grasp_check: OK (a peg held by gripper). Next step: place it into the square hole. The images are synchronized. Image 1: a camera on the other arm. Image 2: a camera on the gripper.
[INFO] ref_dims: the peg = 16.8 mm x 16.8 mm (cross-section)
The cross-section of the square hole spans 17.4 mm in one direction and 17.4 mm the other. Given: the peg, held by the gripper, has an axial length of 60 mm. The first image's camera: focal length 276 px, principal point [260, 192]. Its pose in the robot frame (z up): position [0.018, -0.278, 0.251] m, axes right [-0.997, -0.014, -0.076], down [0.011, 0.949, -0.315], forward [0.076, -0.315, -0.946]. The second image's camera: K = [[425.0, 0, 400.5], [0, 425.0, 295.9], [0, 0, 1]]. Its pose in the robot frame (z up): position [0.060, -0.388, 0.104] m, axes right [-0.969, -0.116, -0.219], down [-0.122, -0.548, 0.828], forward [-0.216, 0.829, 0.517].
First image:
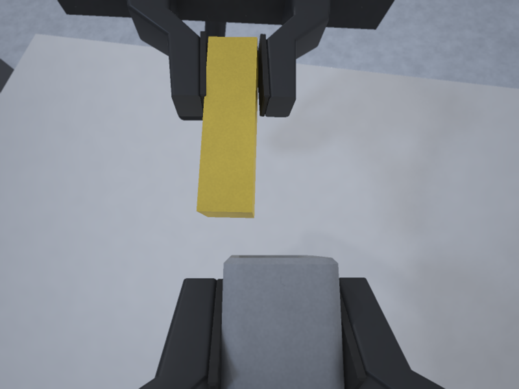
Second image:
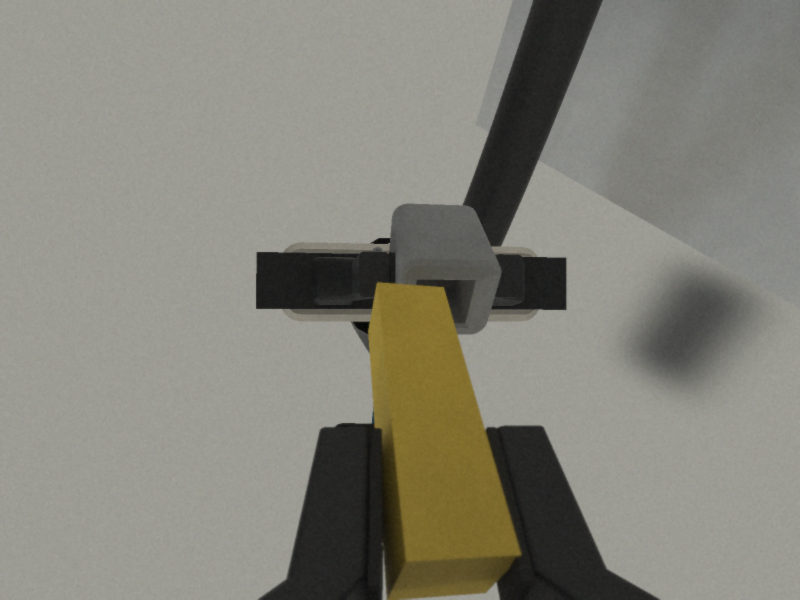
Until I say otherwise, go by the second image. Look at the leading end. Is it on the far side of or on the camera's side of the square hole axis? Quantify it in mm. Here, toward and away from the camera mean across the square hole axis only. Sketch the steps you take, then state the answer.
The second image: leading end at [404, 310], square hole at [442, 304]
The first image: leading end at [227, 215], square hole at [272, 256]
Let g be the gap along the axis, d the offset away from the second image's camera, and s the offset to the right in the second image
s ≈ -10.7 mm
In the second image it looks -1.0 mm out along the axis: 0.68 g + 0.73 d + 0.04 s = -1.0
In the first image it looks 13.2 mm out along the axis: 1.0 g - 0.03 d + 0.01 s = 13.2
Solving: g = 12.9 mm, d = -12.8 mm
Answer: 12.8 mm to the camera's side
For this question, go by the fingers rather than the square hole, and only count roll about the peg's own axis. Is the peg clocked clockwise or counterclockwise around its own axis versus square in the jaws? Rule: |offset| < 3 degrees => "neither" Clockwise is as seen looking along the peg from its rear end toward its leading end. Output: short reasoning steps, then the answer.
Across its leading end, its midline runs from [372, 308] to [436, 312]
Square in the fingers, that would run from [372, 311] to [436, 308]
So it's rolled about 7° clockwise
Answer: clockwise
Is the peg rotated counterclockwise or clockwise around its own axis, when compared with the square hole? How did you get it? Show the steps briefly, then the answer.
Across its leading end, its midline runs from [372, 308] to [436, 312]
Matched to the square hole, that would run from [372, 310] to [436, 309]
So it's rolled about 5° clockwise
Answer: clockwise
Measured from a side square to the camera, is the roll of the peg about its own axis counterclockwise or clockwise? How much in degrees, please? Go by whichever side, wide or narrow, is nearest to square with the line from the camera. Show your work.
Across its leading end, its midline runs from [372, 308] to [436, 312]
Square to the camera, that would run from [372, 315] to [436, 304]
So it's rolled about 18° clockwise
Answer: 18 degrees clockwise
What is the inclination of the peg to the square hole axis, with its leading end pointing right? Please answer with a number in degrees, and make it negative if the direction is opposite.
-1
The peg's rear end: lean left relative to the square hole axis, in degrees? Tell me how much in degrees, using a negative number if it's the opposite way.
-1
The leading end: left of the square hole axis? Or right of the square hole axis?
left
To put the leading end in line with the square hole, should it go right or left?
right
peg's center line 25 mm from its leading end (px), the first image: [231, 143]
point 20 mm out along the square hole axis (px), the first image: [272, 189]
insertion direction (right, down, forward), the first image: [0.00, 0.98, -0.20]
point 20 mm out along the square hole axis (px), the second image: [455, 354]
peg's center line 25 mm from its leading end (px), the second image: [418, 388]
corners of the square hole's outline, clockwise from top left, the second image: [417, 281], [476, 282], [466, 325], [411, 325]
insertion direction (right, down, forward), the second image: [-0.09, -0.65, 0.76]
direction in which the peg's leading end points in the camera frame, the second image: [-0.11, -0.65, 0.75]
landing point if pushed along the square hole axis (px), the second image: [400, 279]
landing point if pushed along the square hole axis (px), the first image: [226, 255]
